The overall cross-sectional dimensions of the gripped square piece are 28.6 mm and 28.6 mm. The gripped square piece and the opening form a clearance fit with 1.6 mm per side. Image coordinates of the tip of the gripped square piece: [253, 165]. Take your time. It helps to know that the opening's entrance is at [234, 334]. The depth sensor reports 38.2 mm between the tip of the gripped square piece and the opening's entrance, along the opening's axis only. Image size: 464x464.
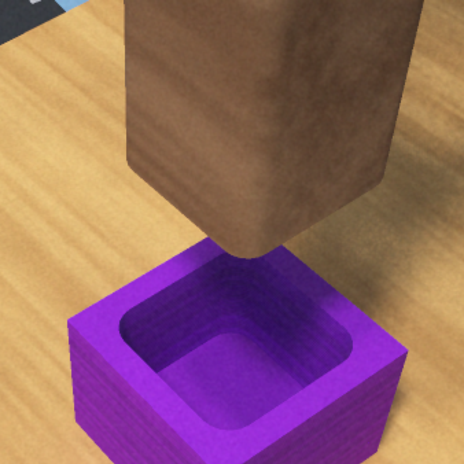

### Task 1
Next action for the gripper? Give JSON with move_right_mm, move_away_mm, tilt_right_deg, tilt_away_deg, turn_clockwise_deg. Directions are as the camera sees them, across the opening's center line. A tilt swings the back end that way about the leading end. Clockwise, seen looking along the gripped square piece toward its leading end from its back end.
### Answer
{"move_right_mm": -0.1, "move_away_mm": -0.7, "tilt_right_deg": 0, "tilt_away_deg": 0, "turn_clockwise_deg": 0}
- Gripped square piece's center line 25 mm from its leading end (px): [268, 17]
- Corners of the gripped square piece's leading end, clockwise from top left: [115, 156], [261, 77], [395, 174], [244, 267]
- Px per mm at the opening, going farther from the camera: 4.5
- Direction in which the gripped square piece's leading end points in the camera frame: [0.05, 0.59, 0.81]
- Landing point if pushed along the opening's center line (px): [235, 331]
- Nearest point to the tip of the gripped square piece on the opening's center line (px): [252, 168]
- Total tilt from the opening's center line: 0°
